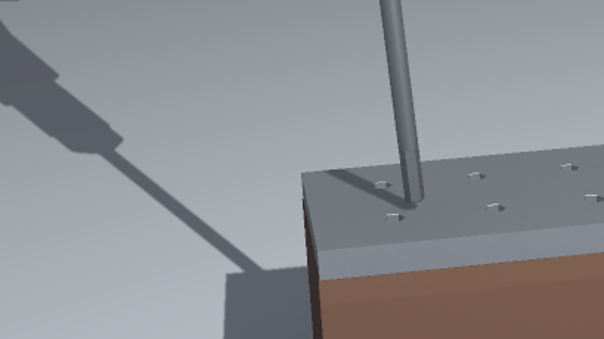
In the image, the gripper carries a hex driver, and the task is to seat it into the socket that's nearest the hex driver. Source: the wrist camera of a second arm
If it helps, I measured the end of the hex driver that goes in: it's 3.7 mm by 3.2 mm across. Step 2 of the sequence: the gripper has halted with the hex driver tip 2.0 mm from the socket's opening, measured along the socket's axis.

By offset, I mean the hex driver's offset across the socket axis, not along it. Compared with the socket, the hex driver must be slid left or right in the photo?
Left
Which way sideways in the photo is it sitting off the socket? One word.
right
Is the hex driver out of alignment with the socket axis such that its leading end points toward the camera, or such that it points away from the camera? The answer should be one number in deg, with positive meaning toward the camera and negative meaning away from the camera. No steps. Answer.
2
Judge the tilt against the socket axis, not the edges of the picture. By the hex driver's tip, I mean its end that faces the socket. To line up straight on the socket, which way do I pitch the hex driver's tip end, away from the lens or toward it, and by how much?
Away from the lens, 2°
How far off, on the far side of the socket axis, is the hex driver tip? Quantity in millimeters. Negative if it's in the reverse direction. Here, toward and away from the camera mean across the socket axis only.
3.1
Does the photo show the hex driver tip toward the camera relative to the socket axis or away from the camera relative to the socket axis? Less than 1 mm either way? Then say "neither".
Away
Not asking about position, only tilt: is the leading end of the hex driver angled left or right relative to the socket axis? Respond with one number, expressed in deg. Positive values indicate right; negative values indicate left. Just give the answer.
4
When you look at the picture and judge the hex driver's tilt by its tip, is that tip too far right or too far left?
The tip is too far right.
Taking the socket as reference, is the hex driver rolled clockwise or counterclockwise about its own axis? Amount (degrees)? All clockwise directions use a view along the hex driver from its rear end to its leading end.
Hard to tell from this view: probably between 24° clockwise and 11° counterclockwise. A closer look or another angle would help.
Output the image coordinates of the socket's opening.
(394, 217)
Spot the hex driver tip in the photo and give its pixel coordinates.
(415, 200)
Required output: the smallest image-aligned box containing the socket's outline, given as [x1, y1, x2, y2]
[383, 213, 404, 221]
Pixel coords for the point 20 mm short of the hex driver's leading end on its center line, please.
(401, 93)
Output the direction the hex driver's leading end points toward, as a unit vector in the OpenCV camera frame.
[0.13, 0.94, 0.33]
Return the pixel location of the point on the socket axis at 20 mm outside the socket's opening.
(388, 111)
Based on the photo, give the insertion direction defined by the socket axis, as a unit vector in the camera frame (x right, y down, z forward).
[0.06, 0.93, 0.37]
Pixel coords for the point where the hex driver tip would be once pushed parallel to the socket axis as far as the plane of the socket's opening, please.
(415, 210)
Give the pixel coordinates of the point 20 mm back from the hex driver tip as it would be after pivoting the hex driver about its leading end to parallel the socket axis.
(409, 94)
